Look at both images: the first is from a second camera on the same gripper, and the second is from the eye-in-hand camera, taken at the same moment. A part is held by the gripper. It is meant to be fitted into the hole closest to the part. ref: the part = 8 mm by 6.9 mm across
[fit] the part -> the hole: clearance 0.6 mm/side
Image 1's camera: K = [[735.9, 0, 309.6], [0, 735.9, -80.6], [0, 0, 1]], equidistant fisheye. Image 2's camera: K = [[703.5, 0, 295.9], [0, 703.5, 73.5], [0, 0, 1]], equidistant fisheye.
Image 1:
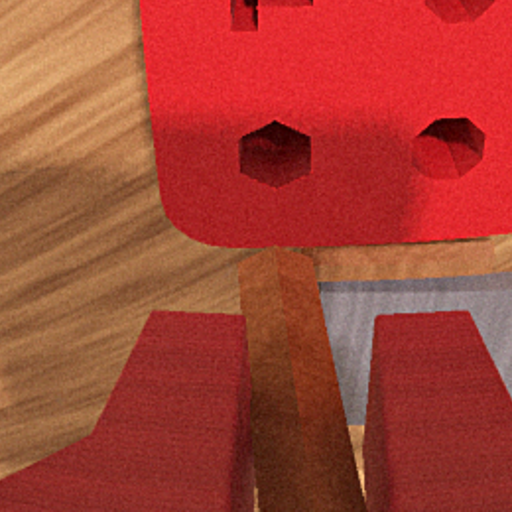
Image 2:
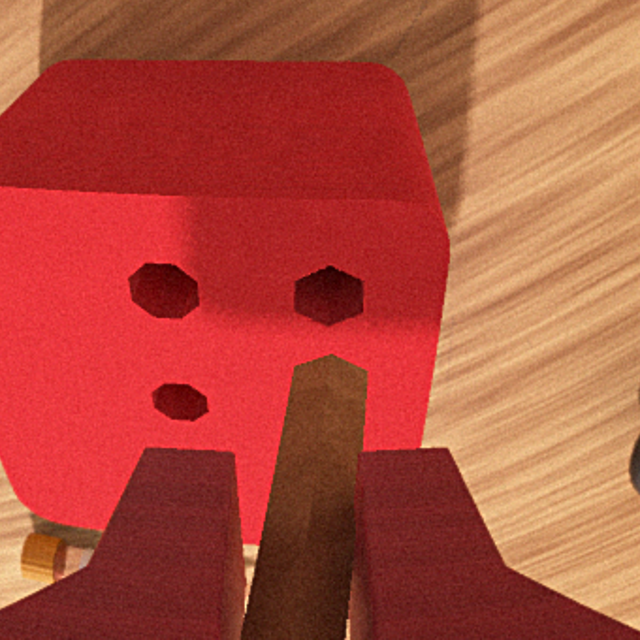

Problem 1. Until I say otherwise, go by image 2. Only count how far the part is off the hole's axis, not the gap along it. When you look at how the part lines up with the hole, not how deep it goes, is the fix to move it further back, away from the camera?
Yes
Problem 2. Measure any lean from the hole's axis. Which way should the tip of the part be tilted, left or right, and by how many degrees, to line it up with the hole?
Left, 5.0 degrees
